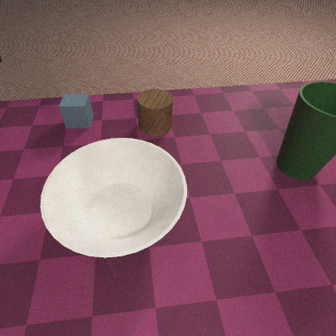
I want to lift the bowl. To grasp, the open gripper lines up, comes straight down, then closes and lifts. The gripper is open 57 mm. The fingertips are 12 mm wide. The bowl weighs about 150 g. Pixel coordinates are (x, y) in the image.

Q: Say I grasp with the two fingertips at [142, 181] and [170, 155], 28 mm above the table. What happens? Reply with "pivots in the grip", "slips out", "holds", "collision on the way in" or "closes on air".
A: pivots in the grip
